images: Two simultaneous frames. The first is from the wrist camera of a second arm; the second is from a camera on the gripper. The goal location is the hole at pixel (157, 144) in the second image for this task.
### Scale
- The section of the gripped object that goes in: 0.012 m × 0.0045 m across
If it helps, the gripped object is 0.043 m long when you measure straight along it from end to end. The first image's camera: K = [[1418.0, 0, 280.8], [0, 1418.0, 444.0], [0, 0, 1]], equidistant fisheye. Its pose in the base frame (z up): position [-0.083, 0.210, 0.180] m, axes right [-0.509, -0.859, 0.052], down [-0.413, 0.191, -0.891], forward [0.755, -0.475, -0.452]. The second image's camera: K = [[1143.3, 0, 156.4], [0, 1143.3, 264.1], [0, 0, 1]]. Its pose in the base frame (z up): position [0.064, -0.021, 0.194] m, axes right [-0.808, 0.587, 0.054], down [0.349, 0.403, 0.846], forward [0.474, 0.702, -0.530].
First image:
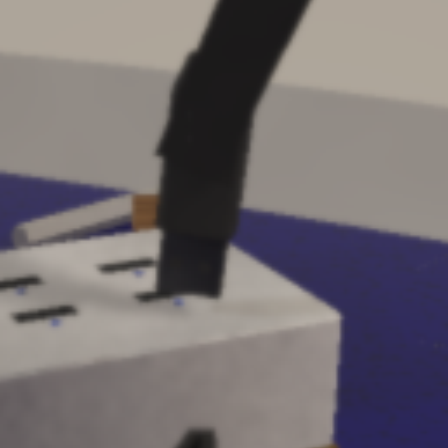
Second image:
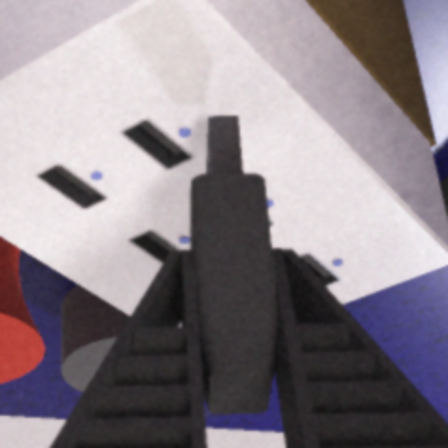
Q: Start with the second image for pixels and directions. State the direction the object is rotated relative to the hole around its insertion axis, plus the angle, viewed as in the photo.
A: clockwise, 36°
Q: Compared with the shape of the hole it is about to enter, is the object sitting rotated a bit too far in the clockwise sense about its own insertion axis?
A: Yes
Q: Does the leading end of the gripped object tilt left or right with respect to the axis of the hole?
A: Right
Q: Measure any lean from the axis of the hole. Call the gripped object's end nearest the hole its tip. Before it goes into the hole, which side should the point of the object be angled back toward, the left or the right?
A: It should be angled back toward the left.
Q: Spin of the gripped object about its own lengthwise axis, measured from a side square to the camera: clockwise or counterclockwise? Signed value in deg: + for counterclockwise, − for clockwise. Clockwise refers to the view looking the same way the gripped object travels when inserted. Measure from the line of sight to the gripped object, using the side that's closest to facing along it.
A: -5
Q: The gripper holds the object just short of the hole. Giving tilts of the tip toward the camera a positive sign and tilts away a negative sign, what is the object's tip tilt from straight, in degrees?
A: -5°
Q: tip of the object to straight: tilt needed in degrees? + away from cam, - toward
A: -5°
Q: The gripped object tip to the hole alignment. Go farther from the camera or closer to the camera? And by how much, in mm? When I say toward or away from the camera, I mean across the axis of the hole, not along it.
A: Farther, 4.9 mm
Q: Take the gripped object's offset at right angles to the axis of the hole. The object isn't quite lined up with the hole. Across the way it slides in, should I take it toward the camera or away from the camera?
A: away
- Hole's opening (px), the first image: x=165, y=294
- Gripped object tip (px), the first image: x=188, y=291
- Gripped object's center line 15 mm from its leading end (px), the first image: x=198, y=212
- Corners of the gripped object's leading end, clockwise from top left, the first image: x=158, y=282, x=222, y=292, x=219, y=300, x=154, y=289
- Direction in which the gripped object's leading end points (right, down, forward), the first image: [-0.14, 0.89, 0.42]
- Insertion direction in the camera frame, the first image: [-0.05, 0.89, 0.45]
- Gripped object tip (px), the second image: x=221, y=142
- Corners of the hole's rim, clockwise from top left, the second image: x=121, y=132, x=146, y=119, x=192, y=157, x=168, y=168
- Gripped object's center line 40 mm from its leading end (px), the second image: x=238, y=370
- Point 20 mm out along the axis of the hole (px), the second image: x=165, y=252
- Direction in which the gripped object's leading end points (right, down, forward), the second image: [-0.02, -0.80, 0.60]
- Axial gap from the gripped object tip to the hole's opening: 4.6 mm
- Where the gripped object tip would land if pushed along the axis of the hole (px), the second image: x=219, y=119
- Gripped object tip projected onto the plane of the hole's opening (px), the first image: x=188, y=314
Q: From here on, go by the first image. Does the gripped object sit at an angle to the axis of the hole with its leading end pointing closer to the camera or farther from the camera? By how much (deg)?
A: Closer, 1 deg
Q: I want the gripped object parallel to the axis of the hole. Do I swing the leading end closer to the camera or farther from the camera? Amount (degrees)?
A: Farther, 1 deg
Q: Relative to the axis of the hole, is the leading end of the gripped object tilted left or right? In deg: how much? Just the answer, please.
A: Left, 5 deg
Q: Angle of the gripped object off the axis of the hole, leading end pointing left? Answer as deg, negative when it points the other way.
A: 5
